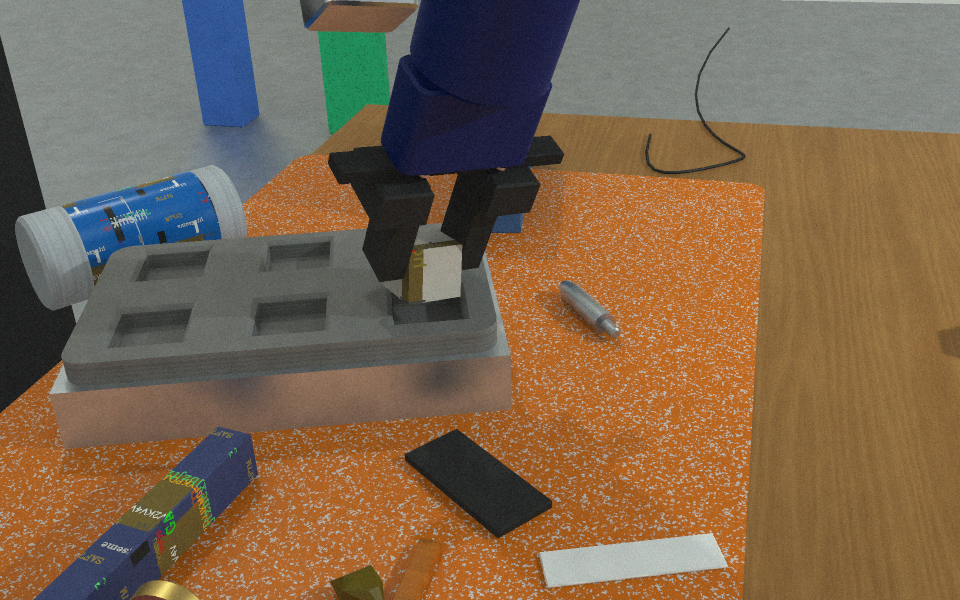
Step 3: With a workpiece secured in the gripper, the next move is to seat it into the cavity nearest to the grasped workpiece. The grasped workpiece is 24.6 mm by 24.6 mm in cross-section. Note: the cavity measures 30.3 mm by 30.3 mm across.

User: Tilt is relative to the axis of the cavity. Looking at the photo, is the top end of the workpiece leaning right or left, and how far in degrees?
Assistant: Right, 5°
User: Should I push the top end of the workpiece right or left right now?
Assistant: Left
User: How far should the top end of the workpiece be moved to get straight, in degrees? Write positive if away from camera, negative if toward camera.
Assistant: -7°
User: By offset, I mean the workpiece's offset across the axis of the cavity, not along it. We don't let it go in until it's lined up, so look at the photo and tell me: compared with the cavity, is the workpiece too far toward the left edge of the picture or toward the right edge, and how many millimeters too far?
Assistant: Toward the left edge, 1.9 mm
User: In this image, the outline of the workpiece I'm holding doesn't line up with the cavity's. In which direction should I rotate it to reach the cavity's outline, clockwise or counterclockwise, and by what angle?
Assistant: Clockwise, 24°.
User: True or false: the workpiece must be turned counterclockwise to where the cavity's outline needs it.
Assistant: False
